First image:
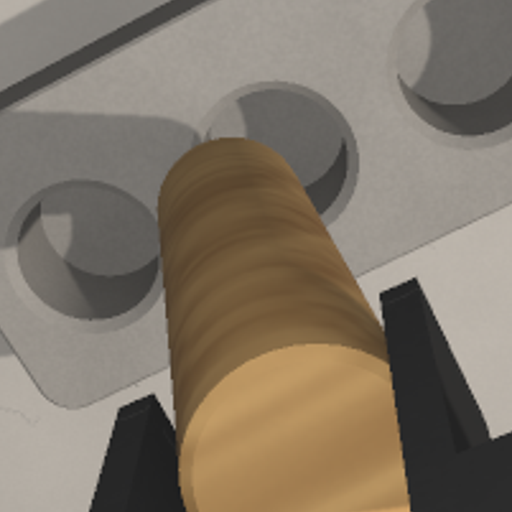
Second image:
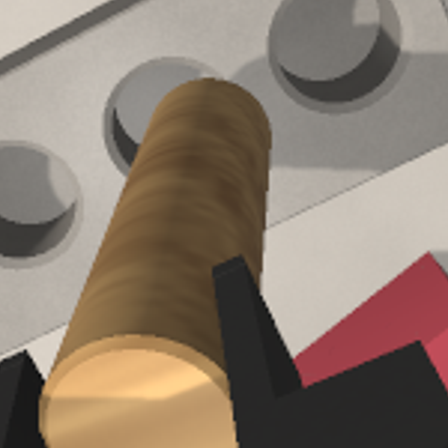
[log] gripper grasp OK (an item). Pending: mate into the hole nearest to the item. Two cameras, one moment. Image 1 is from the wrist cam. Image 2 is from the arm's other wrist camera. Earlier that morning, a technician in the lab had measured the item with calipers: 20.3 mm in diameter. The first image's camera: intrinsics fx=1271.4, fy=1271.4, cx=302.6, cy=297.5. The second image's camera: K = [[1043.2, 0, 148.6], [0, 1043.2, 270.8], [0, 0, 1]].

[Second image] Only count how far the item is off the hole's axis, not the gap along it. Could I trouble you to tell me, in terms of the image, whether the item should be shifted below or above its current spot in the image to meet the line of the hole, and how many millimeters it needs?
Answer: Below, 2.1 mm
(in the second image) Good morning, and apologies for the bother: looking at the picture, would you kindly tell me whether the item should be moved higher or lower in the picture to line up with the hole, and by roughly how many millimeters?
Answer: Lower, by 2.1 mm
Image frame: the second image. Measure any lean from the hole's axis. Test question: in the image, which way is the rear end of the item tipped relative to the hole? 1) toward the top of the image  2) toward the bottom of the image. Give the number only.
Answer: 2
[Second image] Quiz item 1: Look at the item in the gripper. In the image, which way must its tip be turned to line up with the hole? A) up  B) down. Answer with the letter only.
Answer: B
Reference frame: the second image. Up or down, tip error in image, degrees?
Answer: Up 4°
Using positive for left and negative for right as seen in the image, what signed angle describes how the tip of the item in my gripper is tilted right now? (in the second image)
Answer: -7°
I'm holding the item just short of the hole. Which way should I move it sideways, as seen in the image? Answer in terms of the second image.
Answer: Left.
